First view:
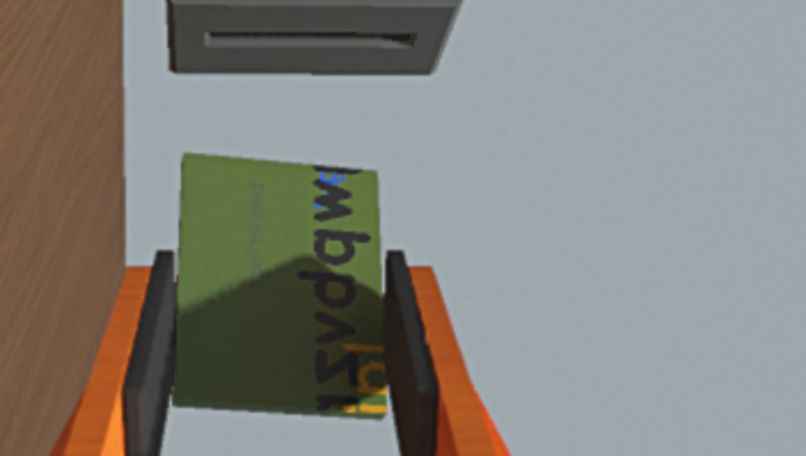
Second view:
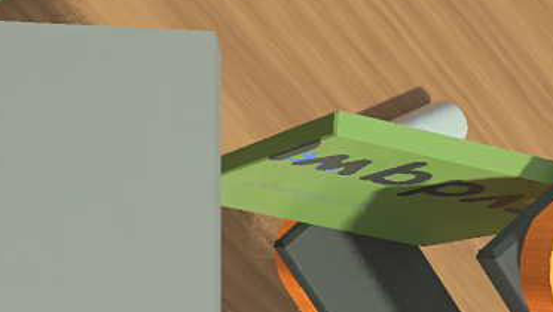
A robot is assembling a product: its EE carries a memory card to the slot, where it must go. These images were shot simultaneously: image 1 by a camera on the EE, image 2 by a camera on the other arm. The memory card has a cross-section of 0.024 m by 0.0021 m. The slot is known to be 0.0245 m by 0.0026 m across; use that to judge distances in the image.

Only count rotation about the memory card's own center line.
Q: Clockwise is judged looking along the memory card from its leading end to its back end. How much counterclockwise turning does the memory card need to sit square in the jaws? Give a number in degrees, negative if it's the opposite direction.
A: -10.1
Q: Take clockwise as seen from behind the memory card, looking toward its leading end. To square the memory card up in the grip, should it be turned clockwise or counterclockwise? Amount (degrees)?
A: 10.1° counterclockwise
